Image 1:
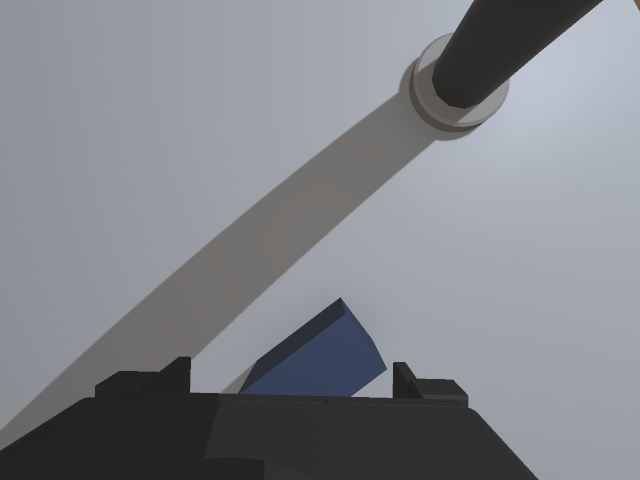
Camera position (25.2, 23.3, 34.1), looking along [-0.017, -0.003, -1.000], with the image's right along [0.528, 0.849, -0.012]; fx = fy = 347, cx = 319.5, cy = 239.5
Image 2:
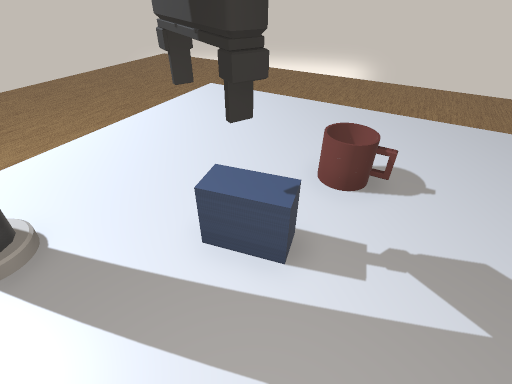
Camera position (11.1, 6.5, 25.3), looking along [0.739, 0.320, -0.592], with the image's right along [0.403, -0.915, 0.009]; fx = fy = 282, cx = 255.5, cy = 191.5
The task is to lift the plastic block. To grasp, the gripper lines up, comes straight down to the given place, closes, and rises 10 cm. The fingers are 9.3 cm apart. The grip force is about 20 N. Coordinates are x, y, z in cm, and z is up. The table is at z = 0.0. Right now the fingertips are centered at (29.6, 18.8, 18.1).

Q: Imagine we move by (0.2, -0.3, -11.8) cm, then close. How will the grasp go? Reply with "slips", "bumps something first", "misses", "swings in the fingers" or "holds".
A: bumps something first

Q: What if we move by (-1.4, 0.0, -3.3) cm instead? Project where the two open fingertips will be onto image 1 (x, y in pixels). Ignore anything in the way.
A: (201, 332) and (367, 336)

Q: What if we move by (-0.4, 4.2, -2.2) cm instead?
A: (270, 311) and (448, 316)

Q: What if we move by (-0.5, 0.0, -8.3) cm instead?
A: (232, 324) and (365, 327)

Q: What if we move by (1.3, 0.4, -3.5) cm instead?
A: (232, 368) and (398, 373)

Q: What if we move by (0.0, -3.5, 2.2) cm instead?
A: (94, 443) and (327, 450)

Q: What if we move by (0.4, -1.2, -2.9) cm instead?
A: (196, 373) and (366, 377)

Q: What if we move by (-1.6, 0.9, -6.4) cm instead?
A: (227, 309) and (371, 313)

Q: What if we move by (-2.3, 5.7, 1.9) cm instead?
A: (262, 272) and (491, 277)
